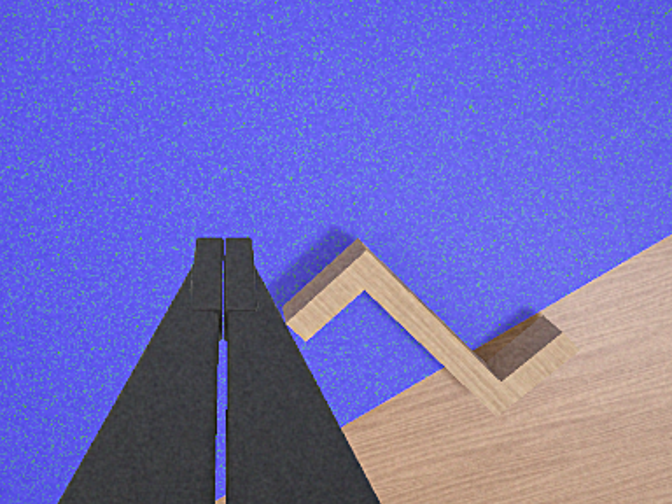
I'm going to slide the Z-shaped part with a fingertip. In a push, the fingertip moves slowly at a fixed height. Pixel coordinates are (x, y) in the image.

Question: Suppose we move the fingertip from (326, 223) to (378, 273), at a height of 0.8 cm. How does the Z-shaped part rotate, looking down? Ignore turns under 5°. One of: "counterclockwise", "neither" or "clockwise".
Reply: neither
